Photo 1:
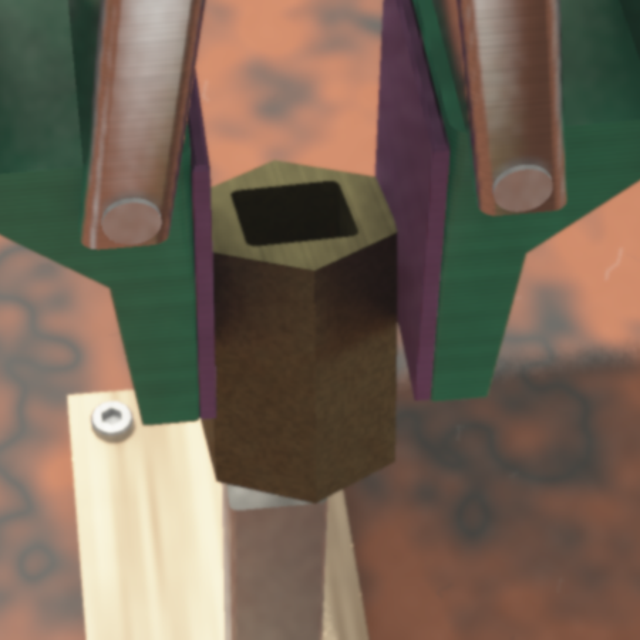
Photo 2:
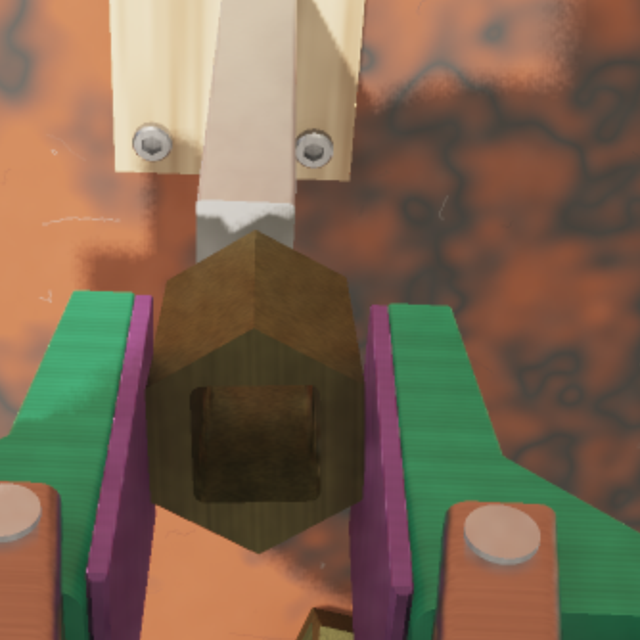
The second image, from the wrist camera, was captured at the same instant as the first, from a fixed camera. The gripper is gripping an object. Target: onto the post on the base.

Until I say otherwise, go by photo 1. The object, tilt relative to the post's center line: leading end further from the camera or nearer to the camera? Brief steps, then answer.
Leading end at (296, 443)
20 mm back along its center line: (294, 262)
If it were straight, that would be at (299, 303)
The difference has a component of 47.2 px further from the camera
At about 8.53 px/mm, that's 47.2 / 8.53 = 5.5 mm
Its rear end leans asin(5.5 / 20) = 16° that way, so its leading end points nearer to the camera
=> nearer

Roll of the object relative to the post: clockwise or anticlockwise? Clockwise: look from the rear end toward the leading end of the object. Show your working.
Across its leading end, its midline runs from (208, 453) to (384, 433)
Matched to the post, that would run from (207, 450) to (385, 436)
So it's rolled about 3° anticlockwise
=> anticlockwise

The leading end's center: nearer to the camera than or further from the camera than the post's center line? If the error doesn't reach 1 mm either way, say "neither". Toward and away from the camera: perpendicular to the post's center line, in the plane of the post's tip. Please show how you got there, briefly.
Photo 1: leading end at (296, 443), post at (273, 466)
Photo 2: leading end at (257, 326), post at (244, 242)
Let g be the gap along the axis, d the offset away from photo 1's camera, and s the offset to the right in photo 1
s ≈ 2.1 mm
In photo 1 it looks 2.2 mm out along the axis: 0.6 g + 0.8 d - 0.01 s = 2.2
In photo 2 it looks 7.7 mm out along the axis: 0.56 g - 0.83 d + 0.09 s = 7.7
Solving: g = 8.3 mm, d = -3.4 mm
=> nearer
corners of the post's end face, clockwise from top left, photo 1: (219, 432), (315, 424), (329, 502), (230, 510)
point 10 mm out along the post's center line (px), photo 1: (274, 402)
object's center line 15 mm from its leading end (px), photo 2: (256, 391)
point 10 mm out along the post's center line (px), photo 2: (240, 303)
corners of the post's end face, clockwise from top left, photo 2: (196, 199), (295, 203), (291, 284), (195, 280)
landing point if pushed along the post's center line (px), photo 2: (259, 274)
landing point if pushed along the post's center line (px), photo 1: (295, 496)
